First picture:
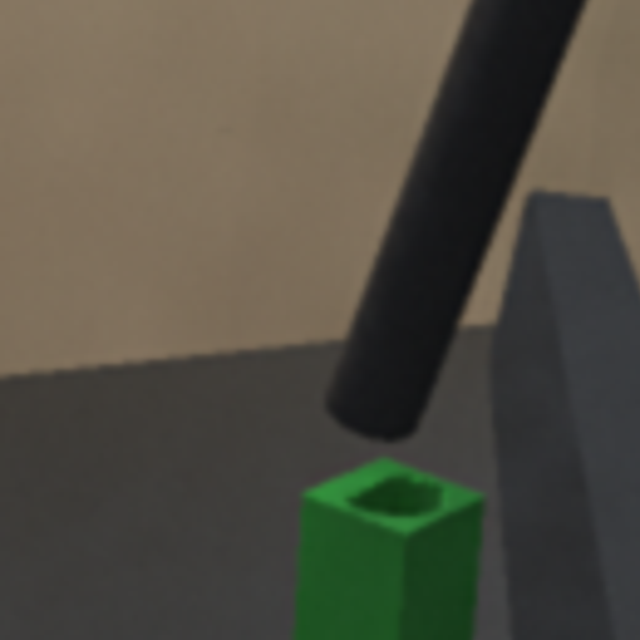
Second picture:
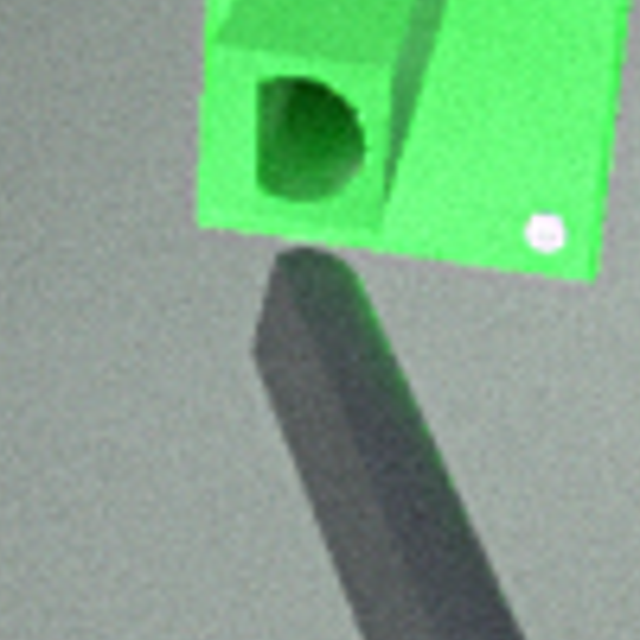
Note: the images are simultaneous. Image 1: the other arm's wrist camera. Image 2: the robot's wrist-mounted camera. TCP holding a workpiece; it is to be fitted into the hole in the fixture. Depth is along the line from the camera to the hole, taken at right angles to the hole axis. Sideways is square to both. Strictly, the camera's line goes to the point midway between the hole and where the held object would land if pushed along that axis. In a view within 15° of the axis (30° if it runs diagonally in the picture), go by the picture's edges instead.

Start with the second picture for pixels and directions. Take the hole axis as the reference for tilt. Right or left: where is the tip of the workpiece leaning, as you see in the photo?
left
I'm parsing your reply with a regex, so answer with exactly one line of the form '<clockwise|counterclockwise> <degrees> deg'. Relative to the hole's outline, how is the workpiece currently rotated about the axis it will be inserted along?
clockwise 9.5 deg
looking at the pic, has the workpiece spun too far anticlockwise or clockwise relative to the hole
clockwise
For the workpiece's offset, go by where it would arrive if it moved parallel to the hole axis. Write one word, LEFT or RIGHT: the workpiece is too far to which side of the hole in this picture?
RIGHT
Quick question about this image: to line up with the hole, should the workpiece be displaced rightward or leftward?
It should be displaced leftward.
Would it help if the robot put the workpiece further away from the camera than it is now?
No
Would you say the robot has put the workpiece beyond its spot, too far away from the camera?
Yes
